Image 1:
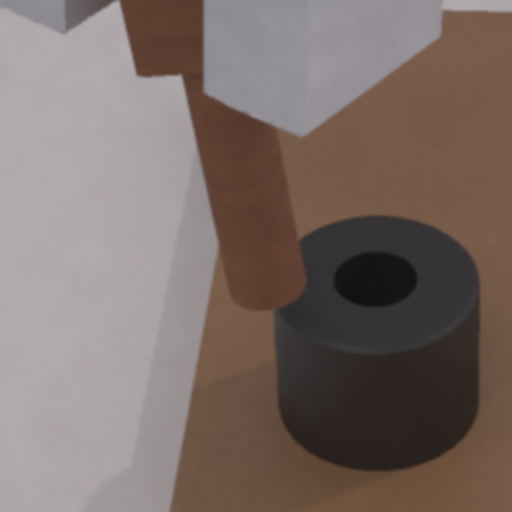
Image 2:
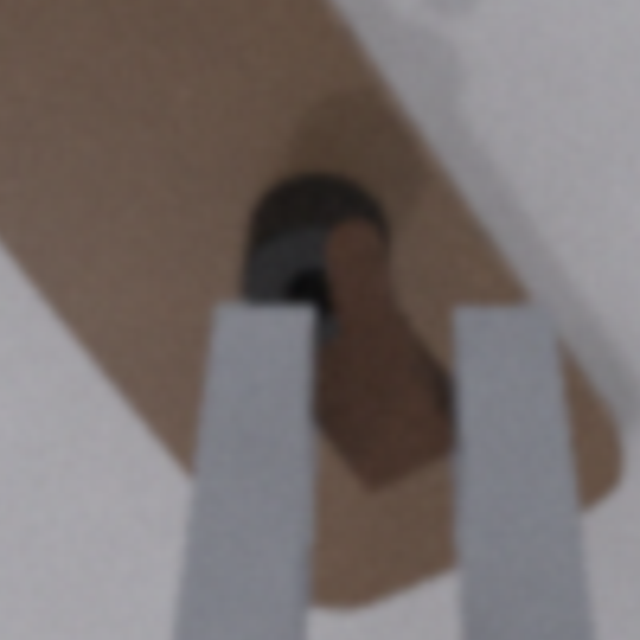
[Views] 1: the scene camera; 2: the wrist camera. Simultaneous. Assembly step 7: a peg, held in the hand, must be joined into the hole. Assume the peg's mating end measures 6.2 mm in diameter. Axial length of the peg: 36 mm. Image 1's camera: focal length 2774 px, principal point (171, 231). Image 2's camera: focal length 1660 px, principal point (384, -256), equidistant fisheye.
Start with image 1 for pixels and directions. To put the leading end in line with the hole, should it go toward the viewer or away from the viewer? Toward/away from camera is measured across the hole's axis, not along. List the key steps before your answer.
Image 1: leading end at (267, 285), hole at (375, 279)
Image 2: leading end at (354, 246), hole at (314, 293)
Let g be the gap along the axis, d the offset away from image 1's camera, and s the offset to the right in image 1
s ≈ -8.6 mm
In image 1 it looks -0.2 mm out along the axis: 0.75 g + 0.66 d + 0.02 s = -0.2
In image 2 it looks 4.0 mm across the axis (right is positive): 0.67 d - 0.74 s = 4.0
Solving: g = 3.1 mm, d = -3.5 mm
Answer: away

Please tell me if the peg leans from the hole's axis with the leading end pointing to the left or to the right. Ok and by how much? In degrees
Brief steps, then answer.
Leading end at (267, 285)
10 mm back along its center line: (246, 186)
If it were straight, that would be at (261, 187)
The difference has a component of 14.8 px to the left
At about 13.09 px/mm, that's 14.8 / 13.09 = 1.1 mm
Its back end leans asin(1.1 / 10) = 6° that way, so its leading end points to the right
Answer: 6° right
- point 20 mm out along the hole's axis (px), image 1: (370, 81)
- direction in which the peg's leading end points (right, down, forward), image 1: [0.18, 0.77, 0.61]
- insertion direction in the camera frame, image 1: [0.07, 0.76, 0.65]
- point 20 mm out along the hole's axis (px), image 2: (306, 399)
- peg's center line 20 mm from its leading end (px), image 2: (373, 343)
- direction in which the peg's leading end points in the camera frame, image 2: [-0.11, -0.19, 0.98]
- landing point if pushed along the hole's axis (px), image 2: (355, 232)
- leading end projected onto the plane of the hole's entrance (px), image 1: (269, 313)
